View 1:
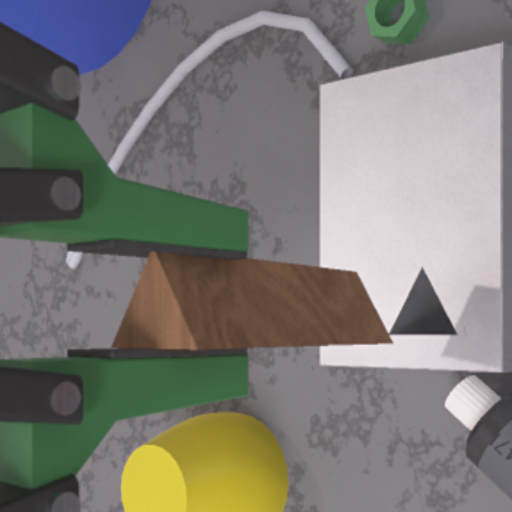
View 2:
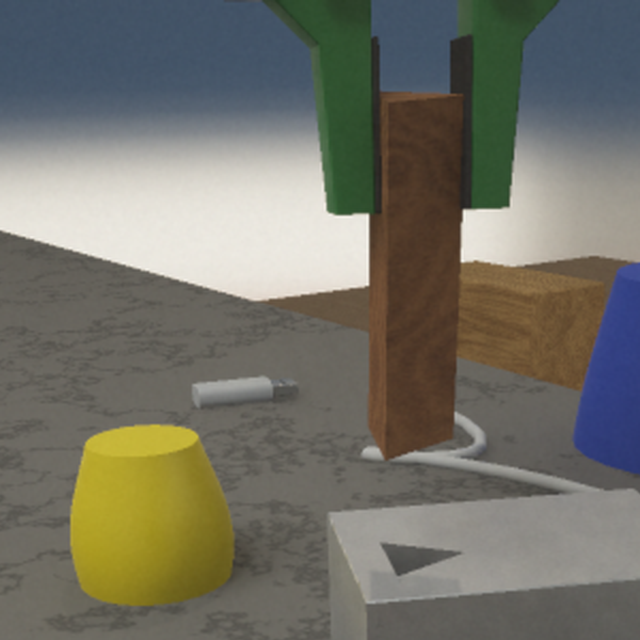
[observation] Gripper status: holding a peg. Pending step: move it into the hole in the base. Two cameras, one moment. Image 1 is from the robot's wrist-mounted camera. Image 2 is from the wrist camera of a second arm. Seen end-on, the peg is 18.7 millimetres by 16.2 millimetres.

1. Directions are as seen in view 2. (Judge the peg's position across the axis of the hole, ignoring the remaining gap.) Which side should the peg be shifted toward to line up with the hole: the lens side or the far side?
the lens side
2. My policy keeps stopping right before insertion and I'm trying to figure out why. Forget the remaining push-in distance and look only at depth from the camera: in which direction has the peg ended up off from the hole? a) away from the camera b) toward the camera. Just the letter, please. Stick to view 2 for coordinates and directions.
a
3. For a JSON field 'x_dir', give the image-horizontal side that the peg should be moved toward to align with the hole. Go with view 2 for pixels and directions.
right
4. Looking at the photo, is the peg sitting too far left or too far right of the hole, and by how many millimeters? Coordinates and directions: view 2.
Too far left, 2.5 mm
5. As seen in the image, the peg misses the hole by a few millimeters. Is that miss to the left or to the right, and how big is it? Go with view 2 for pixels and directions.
To the left, 2.5 mm
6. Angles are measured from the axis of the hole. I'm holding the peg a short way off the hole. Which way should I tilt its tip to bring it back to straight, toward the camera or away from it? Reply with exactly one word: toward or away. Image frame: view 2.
toward
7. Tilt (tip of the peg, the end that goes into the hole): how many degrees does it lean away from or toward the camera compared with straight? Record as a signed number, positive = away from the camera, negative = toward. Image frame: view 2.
5°
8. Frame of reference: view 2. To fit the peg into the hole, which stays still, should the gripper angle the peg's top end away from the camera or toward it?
Angle the top end 5 degrees away from the camera.
